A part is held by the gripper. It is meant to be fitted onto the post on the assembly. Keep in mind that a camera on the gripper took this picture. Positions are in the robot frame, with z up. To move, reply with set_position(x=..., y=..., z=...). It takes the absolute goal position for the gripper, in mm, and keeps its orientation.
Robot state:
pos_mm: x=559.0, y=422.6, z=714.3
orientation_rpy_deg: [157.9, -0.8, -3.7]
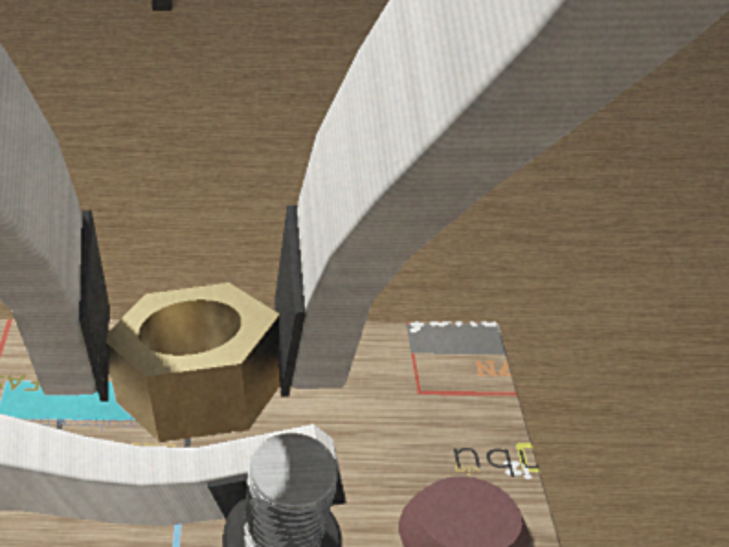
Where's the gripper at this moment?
x=559.0, y=422.6, z=714.3
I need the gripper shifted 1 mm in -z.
set_position(x=559.0, y=422.6, z=713.3)
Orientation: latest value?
[157.9, -0.8, -3.7]
